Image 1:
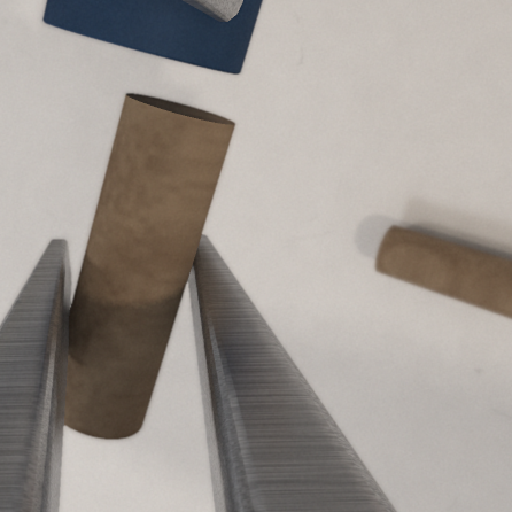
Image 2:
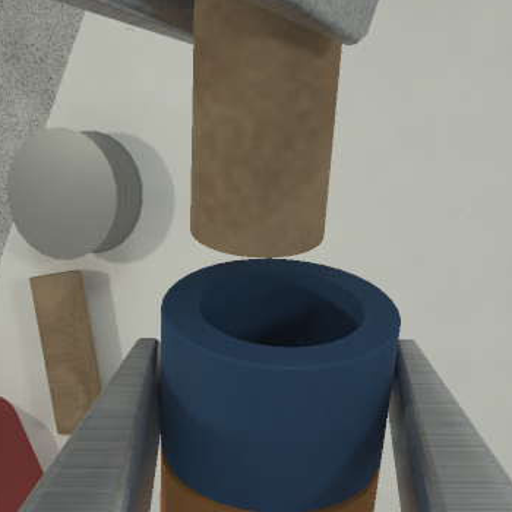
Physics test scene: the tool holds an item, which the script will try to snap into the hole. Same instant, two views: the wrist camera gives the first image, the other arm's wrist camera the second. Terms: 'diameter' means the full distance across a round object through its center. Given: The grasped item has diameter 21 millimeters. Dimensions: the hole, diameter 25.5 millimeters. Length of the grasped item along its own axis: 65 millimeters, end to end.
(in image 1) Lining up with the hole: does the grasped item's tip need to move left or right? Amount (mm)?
Left, 9.8 mm
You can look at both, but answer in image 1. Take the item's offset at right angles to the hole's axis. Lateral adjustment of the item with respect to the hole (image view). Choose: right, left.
Left
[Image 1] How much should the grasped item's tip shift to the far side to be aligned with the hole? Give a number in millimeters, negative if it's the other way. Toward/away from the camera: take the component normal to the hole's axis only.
-1.0
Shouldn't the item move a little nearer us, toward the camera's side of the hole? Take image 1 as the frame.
Yes
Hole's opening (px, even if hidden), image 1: (141, 48)
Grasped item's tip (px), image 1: (180, 108)
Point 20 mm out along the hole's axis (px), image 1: (113, 155)
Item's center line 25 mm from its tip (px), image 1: (145, 234)
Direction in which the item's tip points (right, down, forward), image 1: [0.25, -0.92, -0.29]
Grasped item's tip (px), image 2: (257, 230)
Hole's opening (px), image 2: (281, 306)
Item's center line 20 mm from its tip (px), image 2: (264, 103)
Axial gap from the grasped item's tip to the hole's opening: 8.5 mm
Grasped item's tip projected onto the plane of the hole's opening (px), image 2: (254, 280)
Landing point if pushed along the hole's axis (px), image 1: (193, 62)
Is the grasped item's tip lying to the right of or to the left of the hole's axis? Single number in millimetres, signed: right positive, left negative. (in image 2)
-4.4
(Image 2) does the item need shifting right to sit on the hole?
yes
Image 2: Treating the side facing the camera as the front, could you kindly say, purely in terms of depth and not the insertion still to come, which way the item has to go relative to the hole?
Toward the front
